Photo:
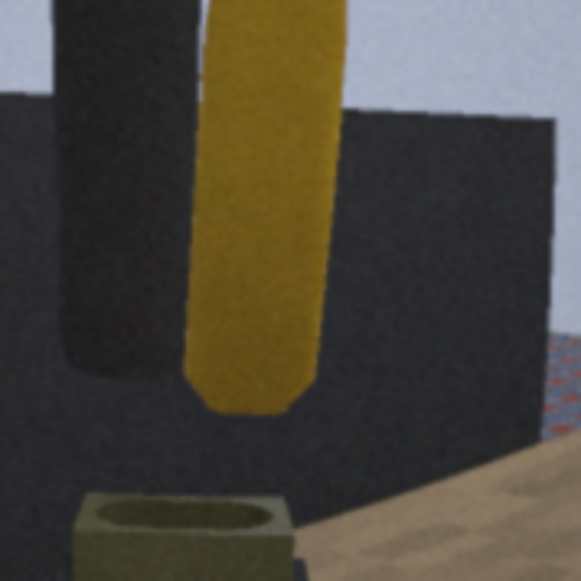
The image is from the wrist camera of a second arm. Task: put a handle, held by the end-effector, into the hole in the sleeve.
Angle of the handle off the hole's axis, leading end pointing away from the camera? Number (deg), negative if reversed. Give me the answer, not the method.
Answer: 19

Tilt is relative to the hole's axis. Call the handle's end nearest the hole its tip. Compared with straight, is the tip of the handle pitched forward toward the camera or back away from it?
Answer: The tip is pitched back away from the camera.

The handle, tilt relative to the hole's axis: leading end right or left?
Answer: left

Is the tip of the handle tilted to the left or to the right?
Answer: The tip is tilted to the left.

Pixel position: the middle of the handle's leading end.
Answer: (246, 406)

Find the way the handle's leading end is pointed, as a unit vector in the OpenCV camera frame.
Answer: [-0.05, 0.97, 0.22]

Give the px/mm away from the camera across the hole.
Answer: 2.6

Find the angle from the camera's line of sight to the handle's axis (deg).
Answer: 60°

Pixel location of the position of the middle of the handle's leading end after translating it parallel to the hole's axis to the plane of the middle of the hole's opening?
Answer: (243, 519)
